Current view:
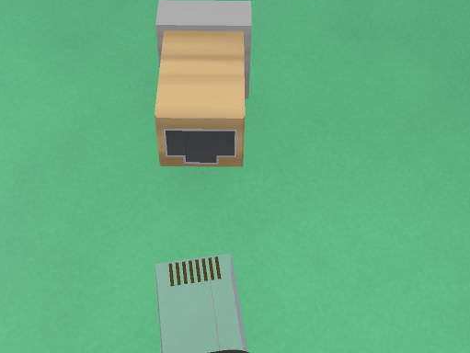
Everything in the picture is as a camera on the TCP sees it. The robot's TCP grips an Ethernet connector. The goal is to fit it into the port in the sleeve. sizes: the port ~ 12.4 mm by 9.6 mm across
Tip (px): [193, 267]
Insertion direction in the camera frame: [0.00, -0.66, 0.75]
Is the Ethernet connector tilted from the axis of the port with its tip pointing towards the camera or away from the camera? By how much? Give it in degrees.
Away, 1°
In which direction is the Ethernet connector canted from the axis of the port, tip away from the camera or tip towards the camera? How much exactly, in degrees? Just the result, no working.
Away, 1°
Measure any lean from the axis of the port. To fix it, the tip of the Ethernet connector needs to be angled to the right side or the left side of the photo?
It needs to be angled to the right side.
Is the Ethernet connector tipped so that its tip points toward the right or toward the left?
Its tip points toward the left.
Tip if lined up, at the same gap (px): [194, 270]
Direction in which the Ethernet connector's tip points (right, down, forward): [-0.16, -0.65, 0.74]
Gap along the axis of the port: 24.1 mm
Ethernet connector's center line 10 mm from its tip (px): [201, 333]
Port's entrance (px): [200, 143]
